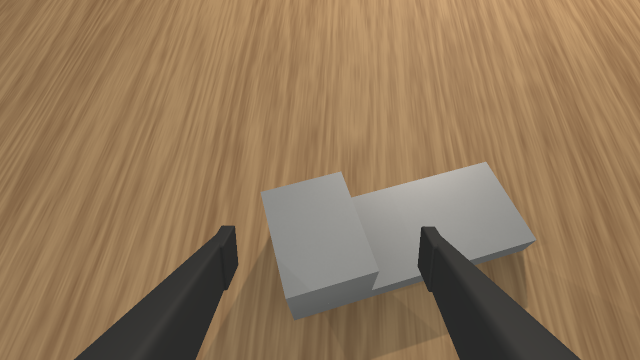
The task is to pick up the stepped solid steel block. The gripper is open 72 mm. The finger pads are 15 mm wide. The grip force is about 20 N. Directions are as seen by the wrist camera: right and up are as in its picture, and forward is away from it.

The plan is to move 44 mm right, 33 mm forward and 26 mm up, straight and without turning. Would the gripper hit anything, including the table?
Yes.

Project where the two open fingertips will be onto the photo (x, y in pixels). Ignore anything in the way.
(342, 179) and (491, 179)

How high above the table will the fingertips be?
26 mm

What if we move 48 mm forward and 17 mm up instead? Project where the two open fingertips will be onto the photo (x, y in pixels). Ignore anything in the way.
(257, 197) and (394, 197)

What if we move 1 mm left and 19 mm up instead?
(233, 197) and (415, 197)

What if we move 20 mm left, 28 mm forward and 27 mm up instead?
(209, 177) and (360, 177)

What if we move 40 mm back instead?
(206, 270) and (458, 272)

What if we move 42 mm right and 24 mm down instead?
(341, 307) and (524, 308)

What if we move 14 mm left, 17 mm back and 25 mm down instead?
(186, 326) and (392, 328)
